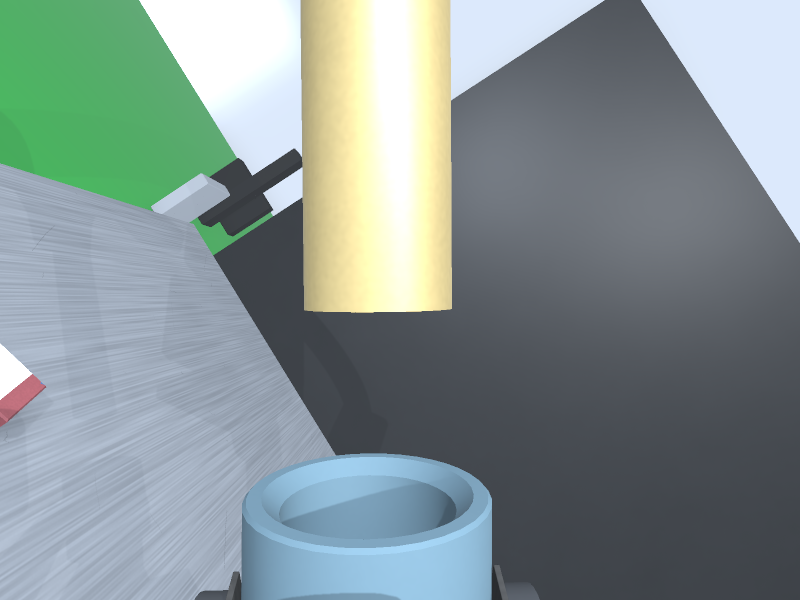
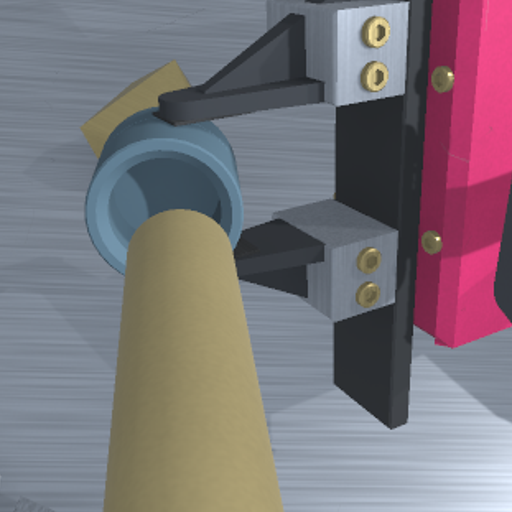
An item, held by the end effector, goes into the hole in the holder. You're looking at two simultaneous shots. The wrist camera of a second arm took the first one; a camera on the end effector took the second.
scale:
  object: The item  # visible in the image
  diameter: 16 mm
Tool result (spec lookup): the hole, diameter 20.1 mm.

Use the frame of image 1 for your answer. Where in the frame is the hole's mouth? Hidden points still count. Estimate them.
[368, 489]
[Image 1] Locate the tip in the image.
[378, 308]
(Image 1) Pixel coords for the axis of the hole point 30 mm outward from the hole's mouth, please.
[370, 229]
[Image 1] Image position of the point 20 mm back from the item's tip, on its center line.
[376, 124]
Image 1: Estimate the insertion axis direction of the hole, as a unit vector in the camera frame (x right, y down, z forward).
[0.00, 1.00, -0.01]
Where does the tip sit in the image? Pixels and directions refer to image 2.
[180, 258]
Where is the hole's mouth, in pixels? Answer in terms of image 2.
[164, 216]
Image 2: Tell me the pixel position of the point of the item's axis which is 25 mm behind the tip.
[184, 343]
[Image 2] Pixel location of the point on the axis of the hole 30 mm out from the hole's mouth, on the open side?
[157, 292]
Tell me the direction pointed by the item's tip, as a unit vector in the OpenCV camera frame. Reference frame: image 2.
[-0.10, -0.44, 0.89]
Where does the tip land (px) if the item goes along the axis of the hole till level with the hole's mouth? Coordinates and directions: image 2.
[182, 210]
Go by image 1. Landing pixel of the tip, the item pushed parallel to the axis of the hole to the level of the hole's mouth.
[377, 499]
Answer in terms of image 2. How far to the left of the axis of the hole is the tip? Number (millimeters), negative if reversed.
-3.0
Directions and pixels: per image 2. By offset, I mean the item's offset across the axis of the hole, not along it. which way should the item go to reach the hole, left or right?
left
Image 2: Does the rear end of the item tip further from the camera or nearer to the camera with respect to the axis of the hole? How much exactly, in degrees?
0.5° further
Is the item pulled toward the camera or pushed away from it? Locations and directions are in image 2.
pulled
